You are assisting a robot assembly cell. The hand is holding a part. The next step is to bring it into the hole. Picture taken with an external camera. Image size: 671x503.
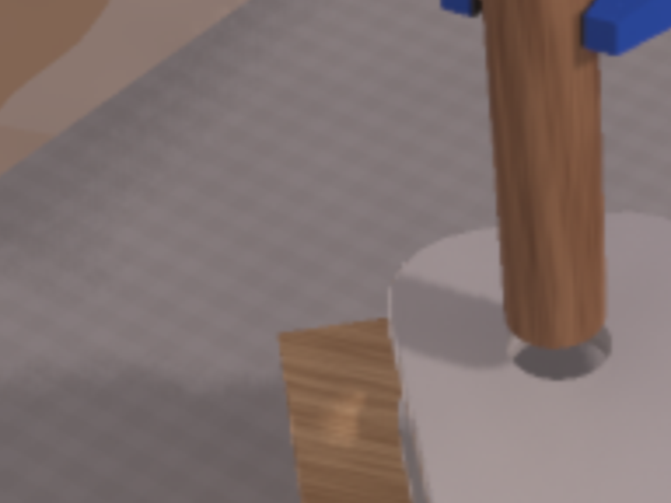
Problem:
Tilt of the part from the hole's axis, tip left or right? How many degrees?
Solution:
Right, 1°

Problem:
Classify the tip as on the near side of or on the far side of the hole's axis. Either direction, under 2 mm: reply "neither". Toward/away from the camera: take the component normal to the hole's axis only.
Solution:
Near side

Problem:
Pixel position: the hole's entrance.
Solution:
(559, 343)

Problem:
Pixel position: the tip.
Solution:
(555, 312)

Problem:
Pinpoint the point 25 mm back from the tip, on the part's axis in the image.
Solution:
(548, 179)

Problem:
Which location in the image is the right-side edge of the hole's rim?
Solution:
(612, 342)

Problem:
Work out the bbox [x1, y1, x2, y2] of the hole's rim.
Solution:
[506, 308, 611, 380]

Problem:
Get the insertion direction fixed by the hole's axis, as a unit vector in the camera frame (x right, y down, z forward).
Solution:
[-0.01, 0.73, 0.68]

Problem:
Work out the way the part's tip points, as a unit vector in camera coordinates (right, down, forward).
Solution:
[0.01, 0.71, 0.70]

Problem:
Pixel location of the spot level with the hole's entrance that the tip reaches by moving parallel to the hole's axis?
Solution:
(556, 358)

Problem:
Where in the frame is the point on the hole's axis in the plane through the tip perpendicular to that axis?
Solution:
(558, 298)
